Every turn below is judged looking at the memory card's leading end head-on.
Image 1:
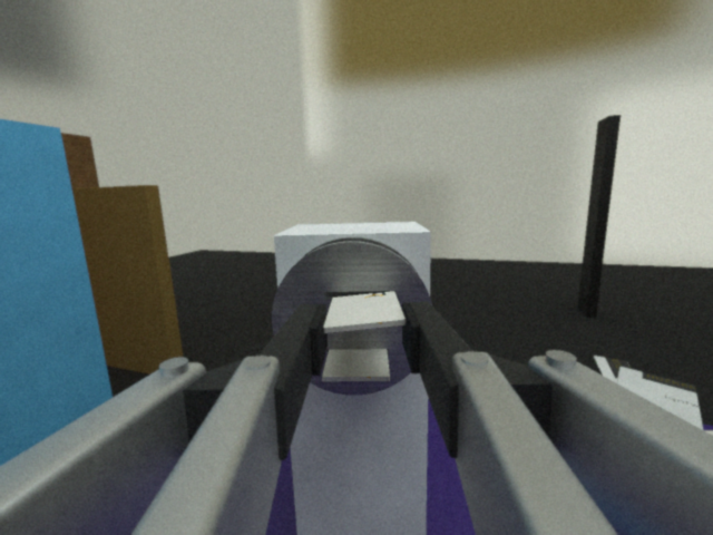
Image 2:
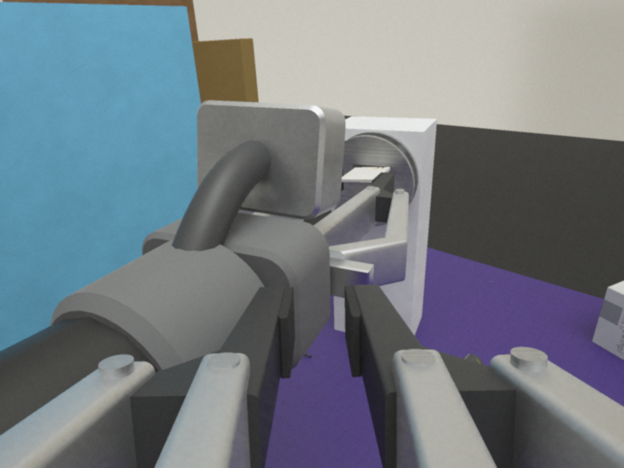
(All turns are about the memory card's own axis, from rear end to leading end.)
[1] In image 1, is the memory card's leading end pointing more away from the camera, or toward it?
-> away
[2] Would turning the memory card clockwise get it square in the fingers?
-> no
